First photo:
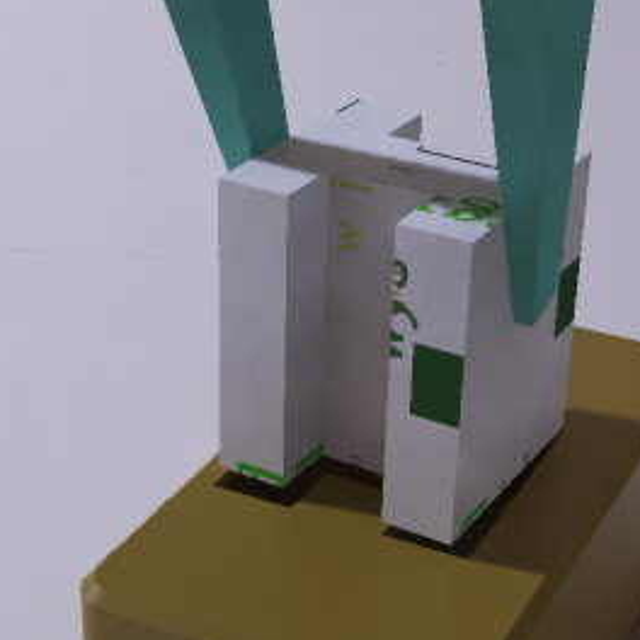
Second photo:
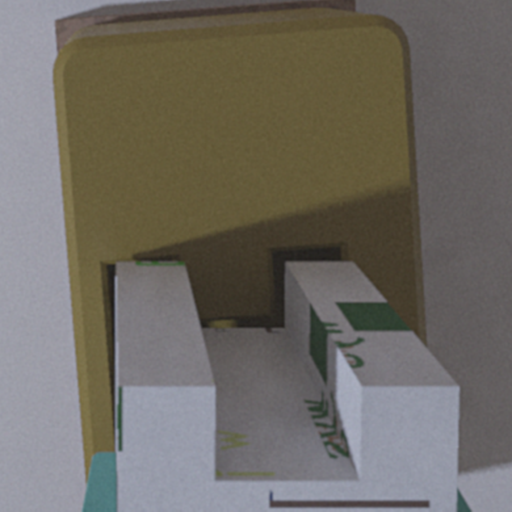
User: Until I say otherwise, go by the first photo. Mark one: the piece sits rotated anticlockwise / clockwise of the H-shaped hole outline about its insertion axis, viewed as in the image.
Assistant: clockwise
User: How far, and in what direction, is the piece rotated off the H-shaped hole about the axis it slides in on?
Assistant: 4.4 degrees clockwise
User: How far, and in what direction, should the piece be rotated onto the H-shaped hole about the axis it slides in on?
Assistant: 4.4 degrees counterclockwise
